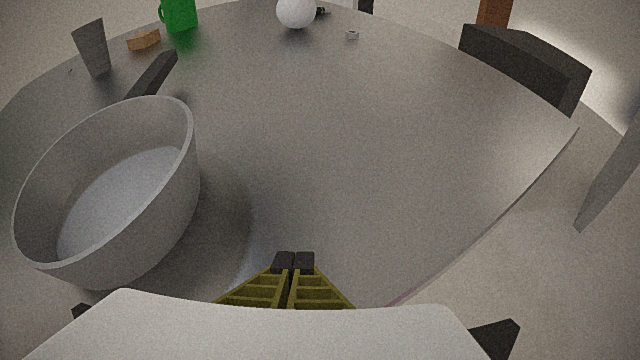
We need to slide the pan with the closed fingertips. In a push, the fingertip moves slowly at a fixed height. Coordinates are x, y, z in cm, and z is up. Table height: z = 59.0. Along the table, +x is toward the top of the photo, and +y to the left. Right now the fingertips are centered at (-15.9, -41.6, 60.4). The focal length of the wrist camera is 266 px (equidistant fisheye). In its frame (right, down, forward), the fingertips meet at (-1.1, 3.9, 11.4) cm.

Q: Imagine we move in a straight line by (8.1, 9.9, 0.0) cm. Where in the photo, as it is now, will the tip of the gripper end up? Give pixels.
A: (166, 151)

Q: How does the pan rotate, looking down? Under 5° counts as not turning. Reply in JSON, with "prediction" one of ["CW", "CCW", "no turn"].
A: {"prediction": "CCW"}
